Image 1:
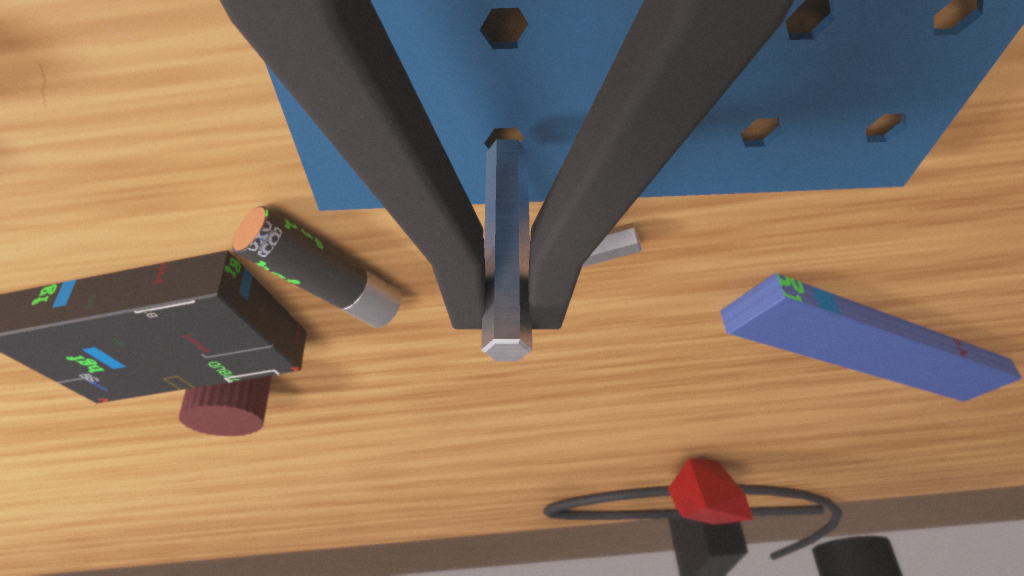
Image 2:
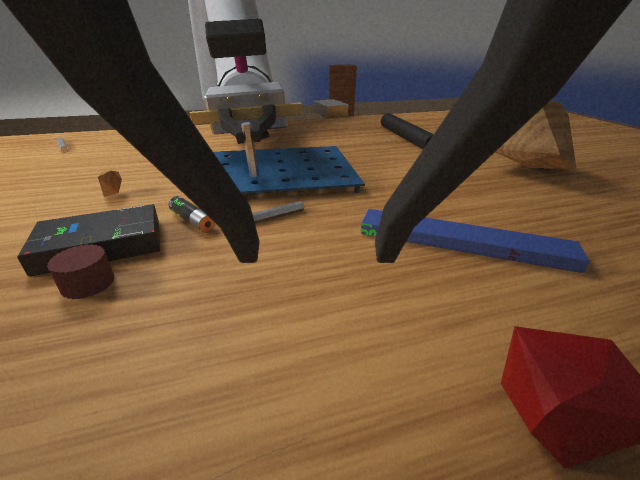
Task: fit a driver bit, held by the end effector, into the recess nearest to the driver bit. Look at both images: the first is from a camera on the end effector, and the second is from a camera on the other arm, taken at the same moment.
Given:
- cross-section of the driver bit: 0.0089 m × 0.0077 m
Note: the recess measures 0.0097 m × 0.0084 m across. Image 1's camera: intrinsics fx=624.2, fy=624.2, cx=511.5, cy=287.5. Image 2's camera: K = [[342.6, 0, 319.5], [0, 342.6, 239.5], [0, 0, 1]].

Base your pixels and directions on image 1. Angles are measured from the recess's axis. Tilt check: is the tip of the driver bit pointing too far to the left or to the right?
right

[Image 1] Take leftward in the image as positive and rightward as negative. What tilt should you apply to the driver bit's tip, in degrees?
3°

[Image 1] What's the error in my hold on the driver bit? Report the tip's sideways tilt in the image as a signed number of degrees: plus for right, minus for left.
3°

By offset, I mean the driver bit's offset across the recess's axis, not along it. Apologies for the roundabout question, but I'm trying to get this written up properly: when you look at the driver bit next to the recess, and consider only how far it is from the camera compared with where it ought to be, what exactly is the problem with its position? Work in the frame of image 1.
It's too close to the camera
